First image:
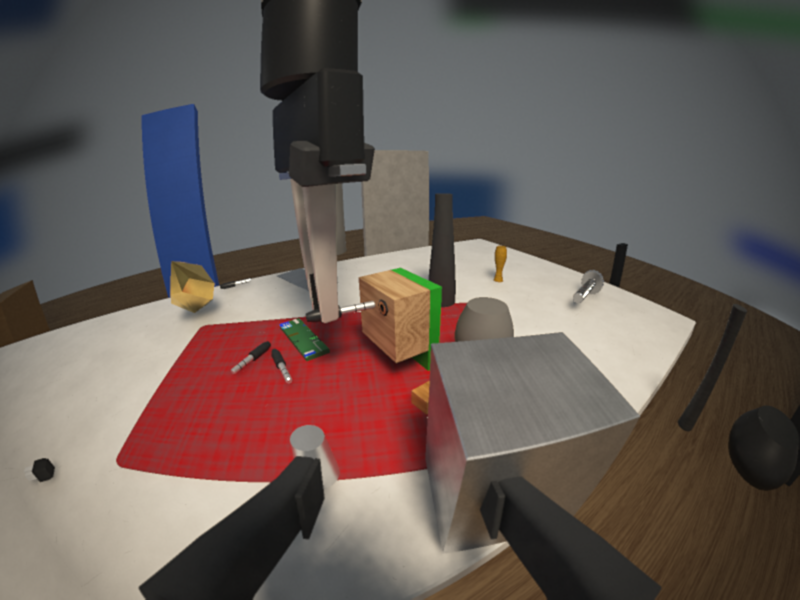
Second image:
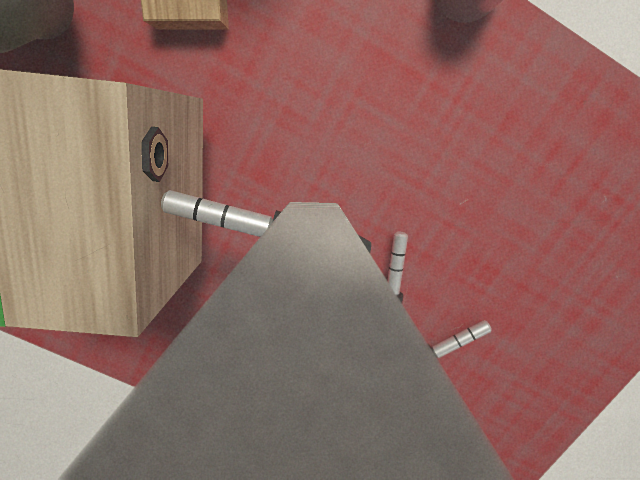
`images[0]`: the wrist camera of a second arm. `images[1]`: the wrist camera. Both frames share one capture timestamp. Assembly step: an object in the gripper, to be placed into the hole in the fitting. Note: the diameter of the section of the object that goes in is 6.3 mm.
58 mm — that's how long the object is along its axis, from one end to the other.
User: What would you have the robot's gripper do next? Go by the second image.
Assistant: Swing the object's back end 9° toward the top of the picture, pivoting on its tip. Move the object 11.8 mm toward the top of the picture and 3.5 mm nearer to the camera. Then guide it straight in.

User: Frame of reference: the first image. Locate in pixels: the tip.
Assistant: (374, 304)

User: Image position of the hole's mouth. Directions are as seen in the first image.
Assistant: (382, 308)

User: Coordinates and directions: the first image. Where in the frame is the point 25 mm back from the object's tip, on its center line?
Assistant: (345, 310)

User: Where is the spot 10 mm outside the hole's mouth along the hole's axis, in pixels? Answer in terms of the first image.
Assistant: (371, 311)

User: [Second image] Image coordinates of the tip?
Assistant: (164, 200)

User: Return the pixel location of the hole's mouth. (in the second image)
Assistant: (159, 155)

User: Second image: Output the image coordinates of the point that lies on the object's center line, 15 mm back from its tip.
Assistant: (218, 214)

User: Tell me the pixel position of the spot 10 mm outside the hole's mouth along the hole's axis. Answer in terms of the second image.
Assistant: (197, 159)

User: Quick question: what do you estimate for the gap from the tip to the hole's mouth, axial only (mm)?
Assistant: 0.5

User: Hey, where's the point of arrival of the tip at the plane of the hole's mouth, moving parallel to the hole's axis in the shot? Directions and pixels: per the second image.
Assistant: (162, 200)

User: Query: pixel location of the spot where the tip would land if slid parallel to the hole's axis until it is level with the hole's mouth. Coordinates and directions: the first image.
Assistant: (375, 304)

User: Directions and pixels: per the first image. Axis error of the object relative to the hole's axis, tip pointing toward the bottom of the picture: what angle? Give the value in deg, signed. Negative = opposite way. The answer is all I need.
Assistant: 4

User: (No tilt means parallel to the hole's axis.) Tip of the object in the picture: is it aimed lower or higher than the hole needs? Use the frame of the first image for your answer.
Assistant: lower
